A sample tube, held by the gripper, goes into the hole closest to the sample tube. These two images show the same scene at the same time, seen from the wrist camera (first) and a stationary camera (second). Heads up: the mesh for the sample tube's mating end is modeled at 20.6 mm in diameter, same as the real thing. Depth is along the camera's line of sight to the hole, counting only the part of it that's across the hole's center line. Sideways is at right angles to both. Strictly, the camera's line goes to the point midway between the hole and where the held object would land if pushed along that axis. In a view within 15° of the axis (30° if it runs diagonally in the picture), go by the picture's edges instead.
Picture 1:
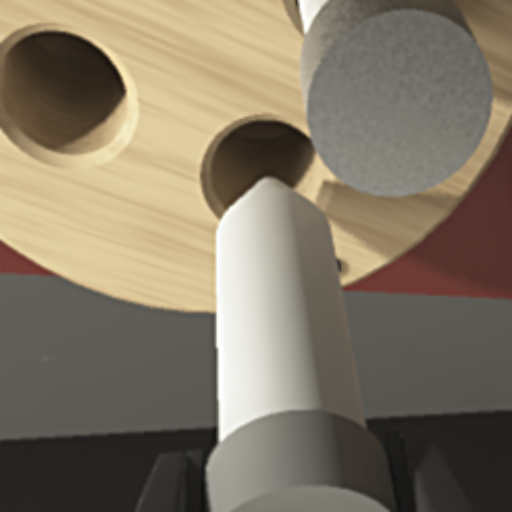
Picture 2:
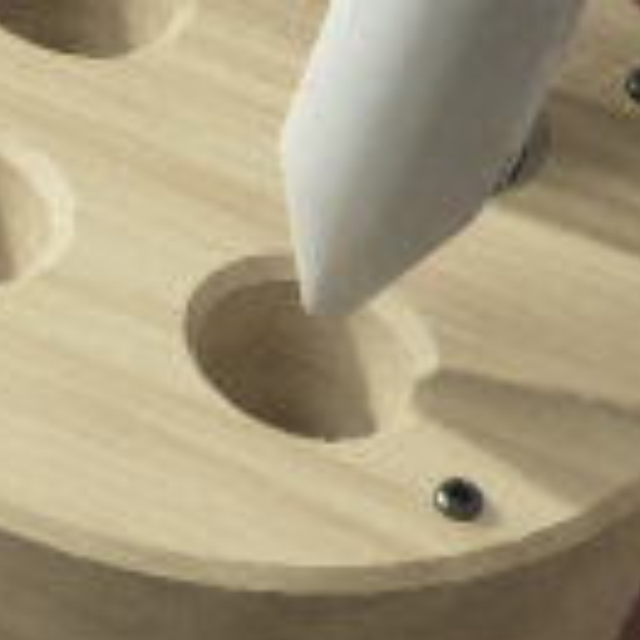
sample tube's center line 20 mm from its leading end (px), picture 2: [388, 155]
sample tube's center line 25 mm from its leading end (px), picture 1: [276, 264]
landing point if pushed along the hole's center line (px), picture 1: [268, 176]
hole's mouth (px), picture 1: [267, 179]
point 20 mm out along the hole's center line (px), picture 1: [273, 235]
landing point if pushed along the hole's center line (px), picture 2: [311, 341]
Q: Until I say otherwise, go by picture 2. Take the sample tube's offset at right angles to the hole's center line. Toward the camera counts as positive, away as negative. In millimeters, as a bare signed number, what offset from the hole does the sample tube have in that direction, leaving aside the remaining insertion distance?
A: -0.8
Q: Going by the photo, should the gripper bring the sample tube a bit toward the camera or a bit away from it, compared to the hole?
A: A bit toward the camera, 0.8 mm.
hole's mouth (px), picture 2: [311, 346]
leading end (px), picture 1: [269, 190]
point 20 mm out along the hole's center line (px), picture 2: [372, 201]
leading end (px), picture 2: [327, 302]
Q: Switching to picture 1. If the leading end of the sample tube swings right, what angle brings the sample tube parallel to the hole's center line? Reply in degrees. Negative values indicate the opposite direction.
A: -0.1
